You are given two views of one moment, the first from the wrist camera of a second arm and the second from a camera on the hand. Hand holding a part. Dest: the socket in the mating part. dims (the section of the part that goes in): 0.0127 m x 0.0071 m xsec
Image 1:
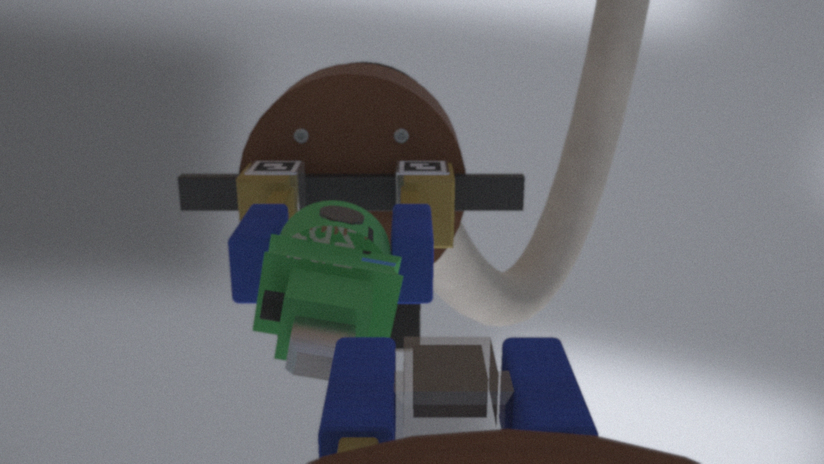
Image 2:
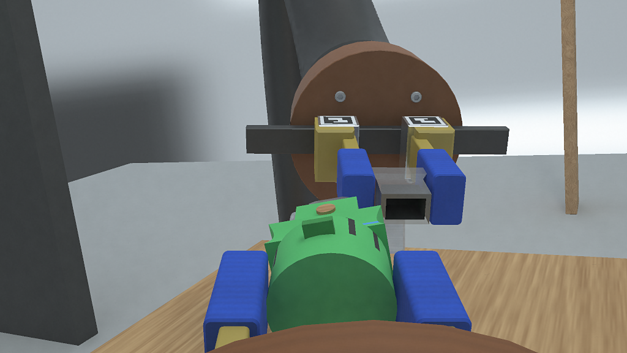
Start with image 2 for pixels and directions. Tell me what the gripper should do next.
Tilt the part's rear end 3° right, pivoting on its leading end. Turn it 12° clockwise, as seen from its rear end. Move the part 23.3 mm right and 8.2 mm farther from the camera. Then guide it straight in.
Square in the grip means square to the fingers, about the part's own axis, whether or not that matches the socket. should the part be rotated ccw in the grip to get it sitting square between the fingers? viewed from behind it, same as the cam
no
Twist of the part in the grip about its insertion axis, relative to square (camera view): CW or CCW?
CCW
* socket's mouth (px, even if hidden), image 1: (446, 362)
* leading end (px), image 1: (318, 367)
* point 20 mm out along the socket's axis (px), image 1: (442, 317)
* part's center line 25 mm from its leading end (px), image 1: (326, 311)
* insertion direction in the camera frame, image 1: [0.00, 0.32, -0.95]
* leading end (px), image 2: (330, 205)
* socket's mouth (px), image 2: (405, 209)
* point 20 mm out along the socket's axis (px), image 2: (416, 235)
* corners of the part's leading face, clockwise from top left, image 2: (315, 201), (342, 196), (345, 210), (318, 215)
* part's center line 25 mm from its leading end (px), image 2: (330, 240)
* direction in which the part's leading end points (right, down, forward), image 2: [0.03, -0.34, 0.94]
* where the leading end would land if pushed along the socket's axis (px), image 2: (330, 205)
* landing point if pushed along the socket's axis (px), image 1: (318, 368)
